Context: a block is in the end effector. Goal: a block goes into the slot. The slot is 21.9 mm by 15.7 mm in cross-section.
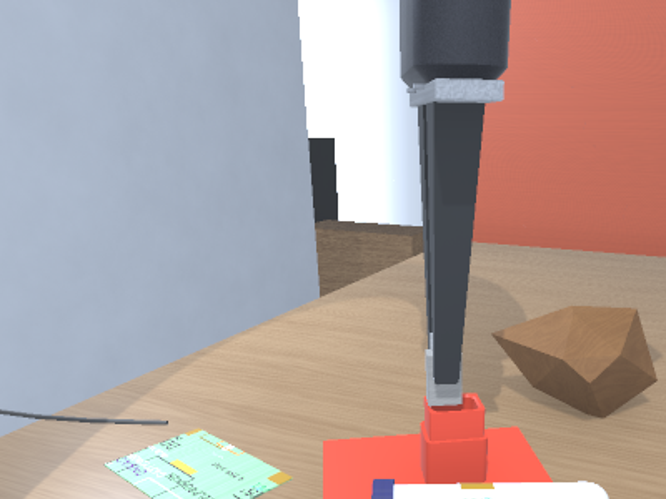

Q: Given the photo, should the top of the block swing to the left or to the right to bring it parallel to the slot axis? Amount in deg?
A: right, 1 degree

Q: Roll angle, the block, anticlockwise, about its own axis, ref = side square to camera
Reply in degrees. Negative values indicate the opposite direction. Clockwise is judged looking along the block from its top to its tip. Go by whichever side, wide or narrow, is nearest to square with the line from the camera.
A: 7

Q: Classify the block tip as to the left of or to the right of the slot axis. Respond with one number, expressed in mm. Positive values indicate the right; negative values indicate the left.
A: -5

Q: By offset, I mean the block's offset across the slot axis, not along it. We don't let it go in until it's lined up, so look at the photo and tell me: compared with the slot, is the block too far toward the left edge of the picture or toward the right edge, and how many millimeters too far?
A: Toward the left edge, 5 mm

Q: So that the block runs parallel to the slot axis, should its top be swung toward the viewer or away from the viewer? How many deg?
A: 0 degrees

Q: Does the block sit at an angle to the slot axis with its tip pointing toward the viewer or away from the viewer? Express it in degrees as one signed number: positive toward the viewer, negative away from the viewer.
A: 0
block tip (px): (444, 401)
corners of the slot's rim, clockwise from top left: (428, 397), (472, 394), (480, 408), (434, 411)
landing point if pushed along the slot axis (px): (444, 403)
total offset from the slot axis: 5 mm
